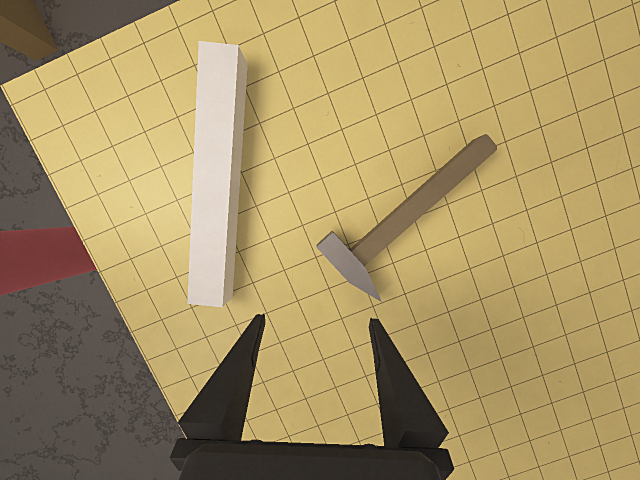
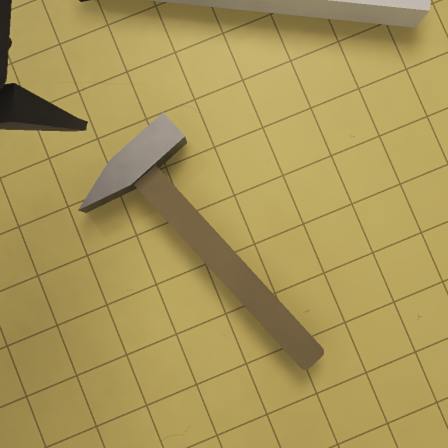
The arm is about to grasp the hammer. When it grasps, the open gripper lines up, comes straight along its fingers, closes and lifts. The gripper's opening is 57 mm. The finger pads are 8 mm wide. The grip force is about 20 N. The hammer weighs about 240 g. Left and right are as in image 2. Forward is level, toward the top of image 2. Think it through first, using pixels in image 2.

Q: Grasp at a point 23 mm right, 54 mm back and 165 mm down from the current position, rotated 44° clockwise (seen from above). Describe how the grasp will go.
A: Open fingertips: (141, 237) and (196, 184)
Their height above the table: -47 mm
Way in: a finger hits the hammer at (152, 129).
Answer: A finger hits the hammer on the way in.
